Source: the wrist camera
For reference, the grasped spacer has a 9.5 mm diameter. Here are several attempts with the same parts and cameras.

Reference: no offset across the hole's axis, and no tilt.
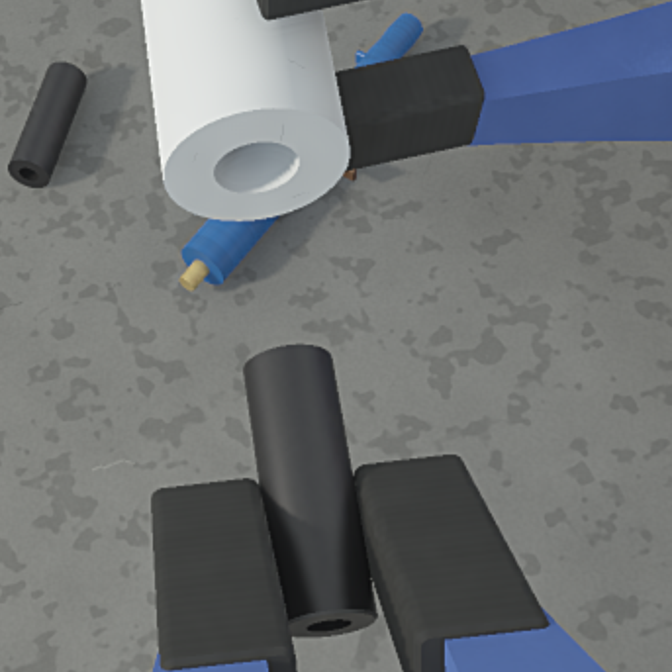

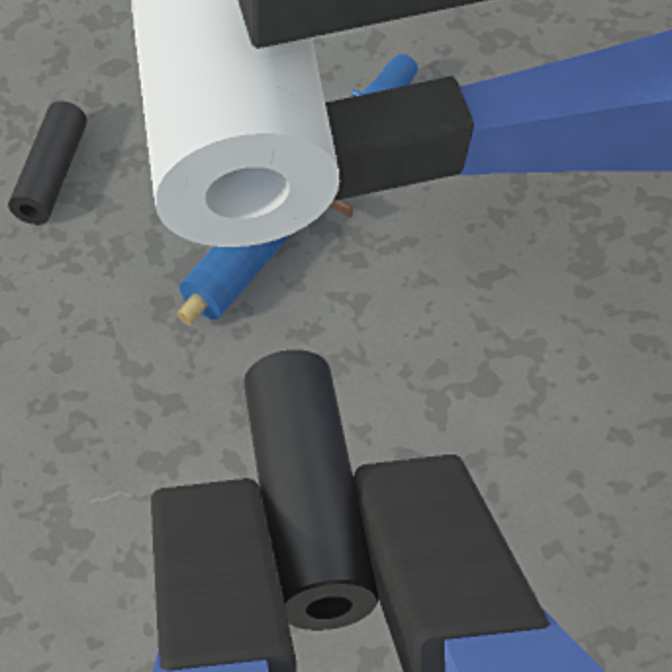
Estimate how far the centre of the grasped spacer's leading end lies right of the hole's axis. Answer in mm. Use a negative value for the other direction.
1
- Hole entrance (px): [247, 193]
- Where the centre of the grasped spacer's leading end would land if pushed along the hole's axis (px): [258, 201]
